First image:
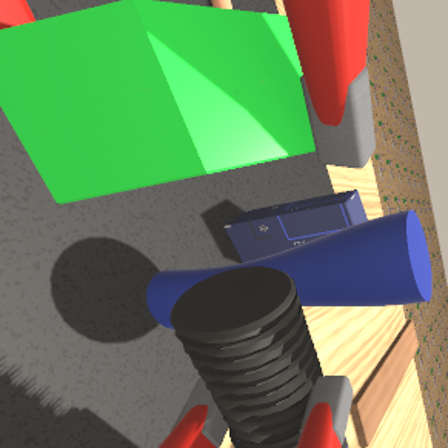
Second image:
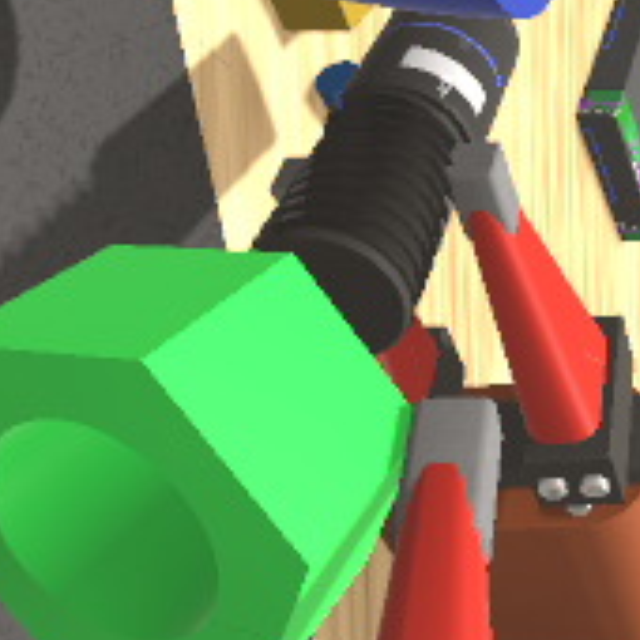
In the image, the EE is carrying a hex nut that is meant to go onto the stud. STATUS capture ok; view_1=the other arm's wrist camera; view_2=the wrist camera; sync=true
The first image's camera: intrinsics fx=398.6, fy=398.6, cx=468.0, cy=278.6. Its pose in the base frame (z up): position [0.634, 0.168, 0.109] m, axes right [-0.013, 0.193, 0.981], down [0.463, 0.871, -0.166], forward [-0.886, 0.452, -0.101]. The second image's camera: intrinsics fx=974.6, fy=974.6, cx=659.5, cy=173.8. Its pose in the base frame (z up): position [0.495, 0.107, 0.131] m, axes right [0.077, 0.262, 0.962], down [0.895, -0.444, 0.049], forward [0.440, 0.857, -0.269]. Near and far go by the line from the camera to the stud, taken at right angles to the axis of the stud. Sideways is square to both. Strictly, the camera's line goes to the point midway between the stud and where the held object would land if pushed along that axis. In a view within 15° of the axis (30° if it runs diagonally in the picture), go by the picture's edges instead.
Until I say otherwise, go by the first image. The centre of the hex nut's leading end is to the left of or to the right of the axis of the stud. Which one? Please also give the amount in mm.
Right, 5 mm

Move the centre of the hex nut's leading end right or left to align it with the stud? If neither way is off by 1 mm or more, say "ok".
Left

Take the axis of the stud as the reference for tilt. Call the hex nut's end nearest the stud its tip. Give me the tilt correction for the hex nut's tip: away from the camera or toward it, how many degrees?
Away from the camera, 17°

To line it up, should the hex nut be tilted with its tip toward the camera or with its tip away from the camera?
Tilt it 17° with its tip away from the camera.

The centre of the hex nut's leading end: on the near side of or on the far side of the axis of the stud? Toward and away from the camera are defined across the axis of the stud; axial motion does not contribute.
Far side

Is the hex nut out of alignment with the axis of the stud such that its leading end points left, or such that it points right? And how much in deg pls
Right, 2°

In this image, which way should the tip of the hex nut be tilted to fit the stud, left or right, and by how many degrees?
Left, 2 degrees
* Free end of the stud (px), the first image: [234, 295]
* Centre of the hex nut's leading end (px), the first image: [213, 172]
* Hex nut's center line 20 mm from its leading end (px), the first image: [162, 48]
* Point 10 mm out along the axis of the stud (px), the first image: [216, 254]
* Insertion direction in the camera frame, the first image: [-0.01, 0.81, 0.58]
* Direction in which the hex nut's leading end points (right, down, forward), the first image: [0.19, 0.91, 0.37]
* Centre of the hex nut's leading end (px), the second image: [245, 406]
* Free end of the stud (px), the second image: [323, 302]
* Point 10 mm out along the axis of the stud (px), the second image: [296, 356]
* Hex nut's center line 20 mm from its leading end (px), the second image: [103, 532]
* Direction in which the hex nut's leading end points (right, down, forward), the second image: [0.27, -0.36, 0.89]
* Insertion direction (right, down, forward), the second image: [0.05, -0.56, 0.82]
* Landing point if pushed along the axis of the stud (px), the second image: [319, 266]
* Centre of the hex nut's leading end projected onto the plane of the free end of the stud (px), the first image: [253, 278]
